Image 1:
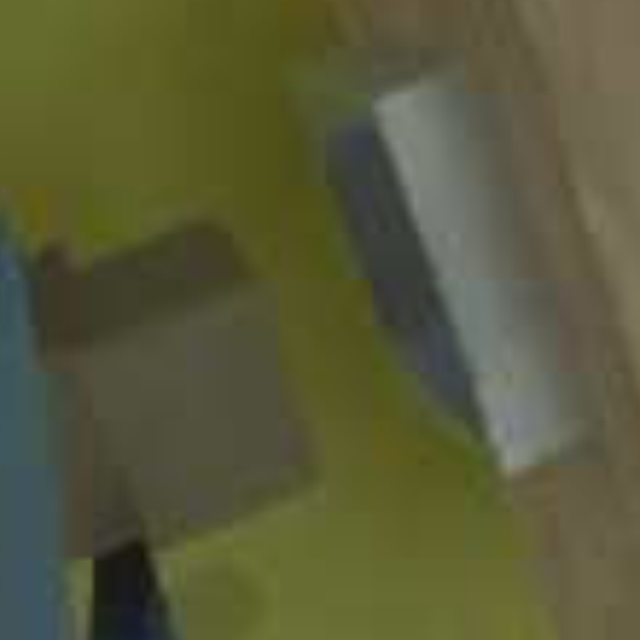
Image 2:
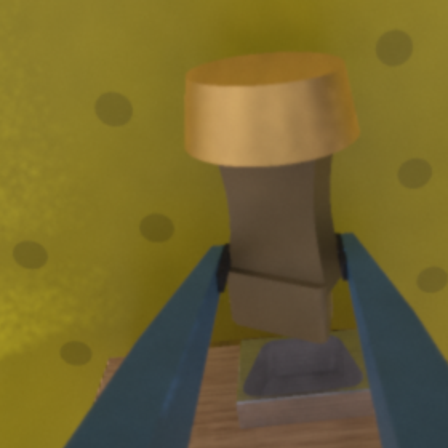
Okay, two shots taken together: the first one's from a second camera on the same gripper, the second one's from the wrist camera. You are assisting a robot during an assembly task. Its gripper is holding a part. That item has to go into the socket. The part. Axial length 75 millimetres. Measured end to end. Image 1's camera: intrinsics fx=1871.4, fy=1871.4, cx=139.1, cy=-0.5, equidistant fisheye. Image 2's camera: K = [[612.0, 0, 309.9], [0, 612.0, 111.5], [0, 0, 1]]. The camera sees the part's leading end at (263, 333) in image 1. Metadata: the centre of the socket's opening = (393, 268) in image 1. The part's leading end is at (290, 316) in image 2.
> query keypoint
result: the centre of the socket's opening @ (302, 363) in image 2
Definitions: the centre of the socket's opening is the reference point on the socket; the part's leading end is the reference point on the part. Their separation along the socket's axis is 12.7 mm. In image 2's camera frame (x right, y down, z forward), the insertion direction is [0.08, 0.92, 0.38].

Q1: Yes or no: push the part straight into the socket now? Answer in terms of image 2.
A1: No. Swing the part's tail end 6° towards the camera, pivoting on its tip. Twist it 28° counterclockwise, as seen from its tail end. Shift the part 1.9 mm right and 5.4 mm towards the camera. Then guide it straight in.
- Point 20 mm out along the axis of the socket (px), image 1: (201, 359)
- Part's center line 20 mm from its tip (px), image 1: (68, 415)
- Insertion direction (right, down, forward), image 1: [0.90, -0.38, 0.21]
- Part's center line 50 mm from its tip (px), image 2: (274, 156)
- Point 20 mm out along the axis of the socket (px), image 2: (296, 308)
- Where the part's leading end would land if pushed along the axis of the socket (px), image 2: (294, 350)
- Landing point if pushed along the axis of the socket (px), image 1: (380, 277)
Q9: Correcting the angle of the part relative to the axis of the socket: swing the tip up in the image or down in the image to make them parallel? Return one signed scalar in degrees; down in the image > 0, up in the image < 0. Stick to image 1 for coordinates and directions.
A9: -2
